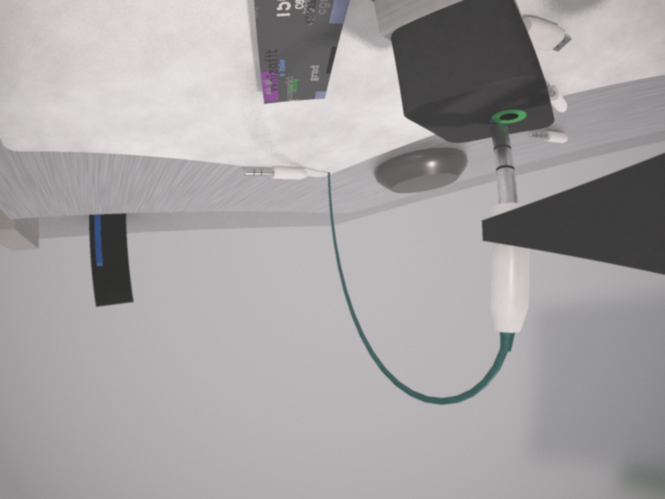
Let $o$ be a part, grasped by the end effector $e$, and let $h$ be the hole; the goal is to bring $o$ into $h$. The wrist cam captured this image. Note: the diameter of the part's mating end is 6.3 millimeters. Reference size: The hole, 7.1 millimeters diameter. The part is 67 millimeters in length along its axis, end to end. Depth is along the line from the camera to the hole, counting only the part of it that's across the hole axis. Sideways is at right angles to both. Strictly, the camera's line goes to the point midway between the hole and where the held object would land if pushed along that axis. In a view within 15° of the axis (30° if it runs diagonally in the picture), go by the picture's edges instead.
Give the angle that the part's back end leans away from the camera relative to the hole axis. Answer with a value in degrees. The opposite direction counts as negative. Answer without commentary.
-13
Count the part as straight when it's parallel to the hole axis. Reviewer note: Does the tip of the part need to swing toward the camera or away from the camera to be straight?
The tip needs to swing 13° toward the camera.
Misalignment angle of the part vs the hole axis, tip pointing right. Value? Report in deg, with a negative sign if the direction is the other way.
1
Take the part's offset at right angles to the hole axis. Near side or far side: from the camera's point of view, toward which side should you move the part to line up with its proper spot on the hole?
Near side
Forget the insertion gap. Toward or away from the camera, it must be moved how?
Toward the camera
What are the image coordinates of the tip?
(498, 126)
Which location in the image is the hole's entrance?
(509, 116)
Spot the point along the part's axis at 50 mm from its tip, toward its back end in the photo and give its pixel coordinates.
(510, 273)
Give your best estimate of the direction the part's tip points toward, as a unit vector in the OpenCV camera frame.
[0.08, -0.99, 0.15]
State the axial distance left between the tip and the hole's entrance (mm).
2.1 mm
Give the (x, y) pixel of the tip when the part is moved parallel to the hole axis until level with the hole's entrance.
(497, 120)
